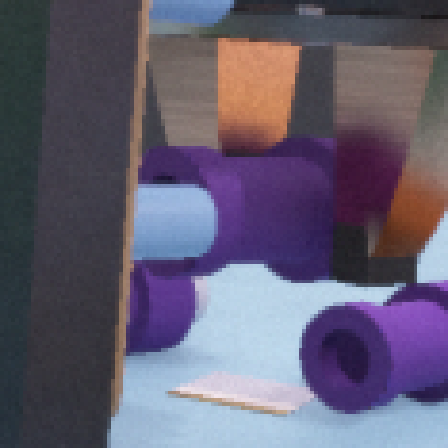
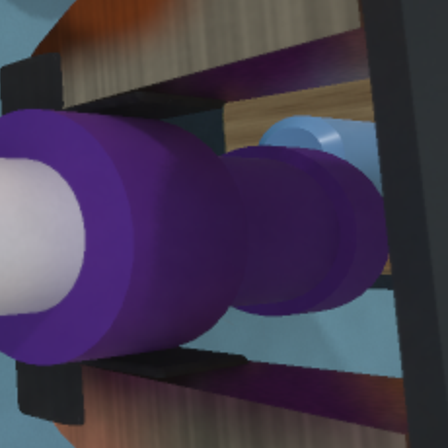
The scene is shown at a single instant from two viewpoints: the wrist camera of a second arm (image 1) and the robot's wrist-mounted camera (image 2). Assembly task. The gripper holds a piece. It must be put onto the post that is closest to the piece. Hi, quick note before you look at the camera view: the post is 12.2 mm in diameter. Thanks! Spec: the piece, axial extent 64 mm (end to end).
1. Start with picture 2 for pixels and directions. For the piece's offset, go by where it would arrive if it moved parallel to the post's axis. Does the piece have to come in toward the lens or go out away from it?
out
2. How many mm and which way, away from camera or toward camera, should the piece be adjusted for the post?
1.3 mm away from the camera.
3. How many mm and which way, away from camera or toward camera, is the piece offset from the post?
1.3 mm toward the camera.
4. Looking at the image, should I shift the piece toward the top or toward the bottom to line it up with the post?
Shift it toward the top of the image.
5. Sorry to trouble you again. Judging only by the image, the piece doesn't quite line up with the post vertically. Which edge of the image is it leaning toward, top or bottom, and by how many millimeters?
Bottom, 10.8 mm
